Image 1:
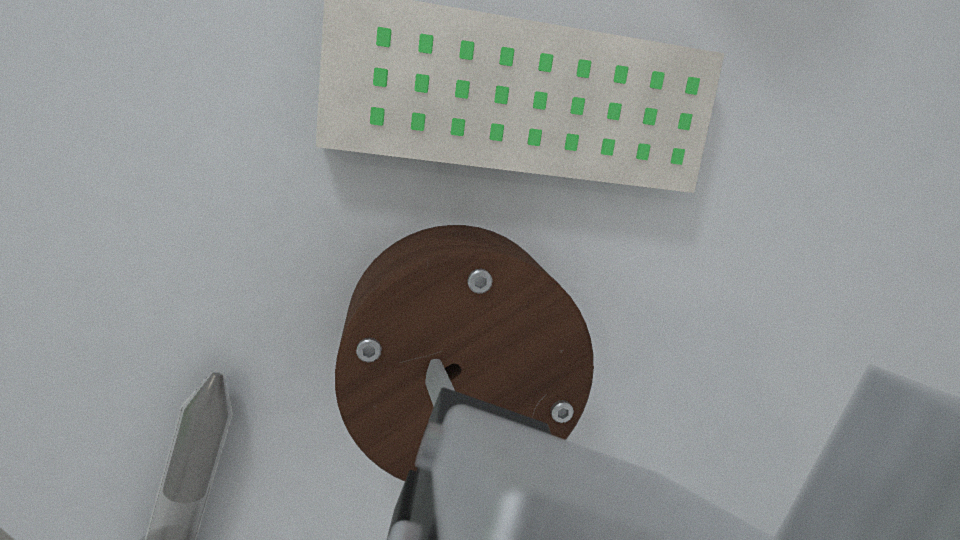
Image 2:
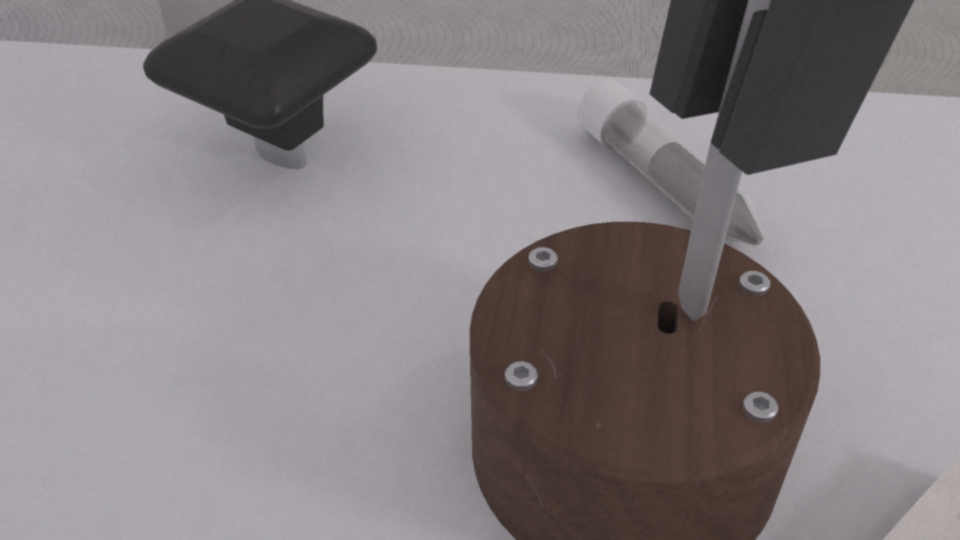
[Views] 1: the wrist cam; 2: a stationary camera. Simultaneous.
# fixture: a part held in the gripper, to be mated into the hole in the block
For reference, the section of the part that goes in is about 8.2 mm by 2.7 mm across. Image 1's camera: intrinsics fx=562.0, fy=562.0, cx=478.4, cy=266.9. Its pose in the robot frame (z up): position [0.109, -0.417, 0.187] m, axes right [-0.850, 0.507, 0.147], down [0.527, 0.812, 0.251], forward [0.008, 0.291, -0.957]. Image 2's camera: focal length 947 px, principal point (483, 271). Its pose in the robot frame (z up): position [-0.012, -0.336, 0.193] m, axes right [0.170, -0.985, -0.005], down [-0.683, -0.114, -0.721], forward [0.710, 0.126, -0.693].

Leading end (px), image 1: (431, 367)
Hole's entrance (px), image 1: (445, 375)
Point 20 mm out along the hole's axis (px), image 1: (452, 410)
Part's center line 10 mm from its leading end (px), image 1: (436, 381)
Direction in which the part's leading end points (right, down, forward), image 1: [-0.23, -0.20, 0.95]
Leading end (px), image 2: (689, 312)
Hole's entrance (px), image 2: (668, 317)
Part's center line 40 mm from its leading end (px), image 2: (720, 180)
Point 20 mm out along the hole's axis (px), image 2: (680, 249)
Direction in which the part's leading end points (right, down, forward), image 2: [0.02, 0.65, 0.76]
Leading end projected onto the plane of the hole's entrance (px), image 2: (689, 313)
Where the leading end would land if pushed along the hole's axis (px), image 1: (431, 366)
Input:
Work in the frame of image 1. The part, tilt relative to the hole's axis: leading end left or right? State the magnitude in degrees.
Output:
Left, 5°
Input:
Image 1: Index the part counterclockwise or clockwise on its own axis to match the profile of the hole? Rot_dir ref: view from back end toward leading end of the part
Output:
Clockwise
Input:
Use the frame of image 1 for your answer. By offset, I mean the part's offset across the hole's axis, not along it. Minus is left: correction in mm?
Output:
4 mm
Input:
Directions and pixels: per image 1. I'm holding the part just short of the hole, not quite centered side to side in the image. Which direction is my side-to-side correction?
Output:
Rightward.
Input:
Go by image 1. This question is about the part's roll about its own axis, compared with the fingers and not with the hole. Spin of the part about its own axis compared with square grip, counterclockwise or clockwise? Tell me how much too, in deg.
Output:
Counterclockwise, 1°
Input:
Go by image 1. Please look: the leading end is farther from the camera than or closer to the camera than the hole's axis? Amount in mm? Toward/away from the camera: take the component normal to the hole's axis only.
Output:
Closer, 4 mm
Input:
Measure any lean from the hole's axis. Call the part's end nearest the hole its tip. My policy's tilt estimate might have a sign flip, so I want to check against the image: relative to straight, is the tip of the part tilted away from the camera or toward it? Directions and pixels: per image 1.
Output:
The tip is tilted away from the camera.
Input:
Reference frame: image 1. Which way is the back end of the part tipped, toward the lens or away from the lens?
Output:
Toward the lens
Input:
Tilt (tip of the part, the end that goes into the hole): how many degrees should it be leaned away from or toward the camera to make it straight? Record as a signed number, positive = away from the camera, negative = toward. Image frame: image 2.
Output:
-6°
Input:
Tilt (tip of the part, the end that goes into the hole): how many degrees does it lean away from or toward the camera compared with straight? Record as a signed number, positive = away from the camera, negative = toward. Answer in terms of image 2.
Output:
6°
